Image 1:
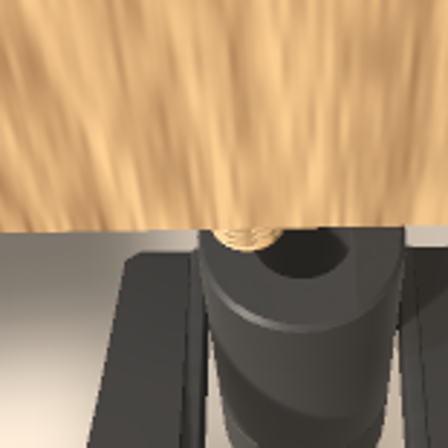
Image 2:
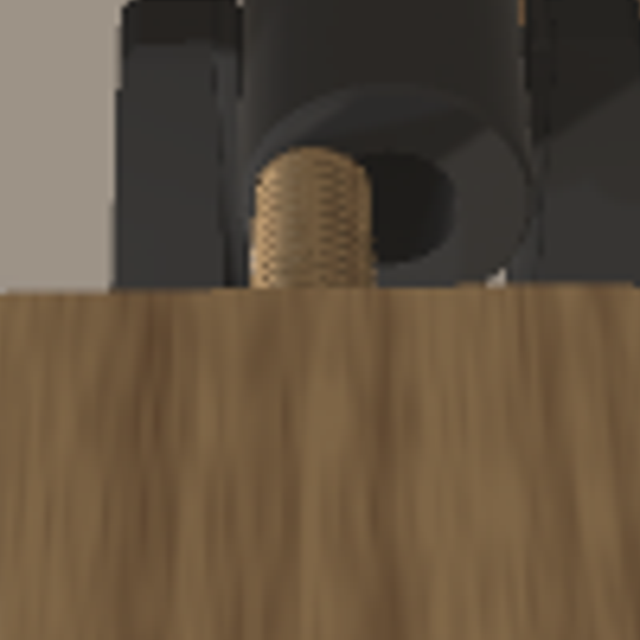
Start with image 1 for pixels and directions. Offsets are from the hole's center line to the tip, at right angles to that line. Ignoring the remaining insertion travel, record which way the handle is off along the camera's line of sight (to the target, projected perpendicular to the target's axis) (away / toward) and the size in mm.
Away, 1.5 mm
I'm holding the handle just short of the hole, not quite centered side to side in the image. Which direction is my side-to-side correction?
Rightward.
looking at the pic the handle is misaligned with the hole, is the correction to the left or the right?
to the right
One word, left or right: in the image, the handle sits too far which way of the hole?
left
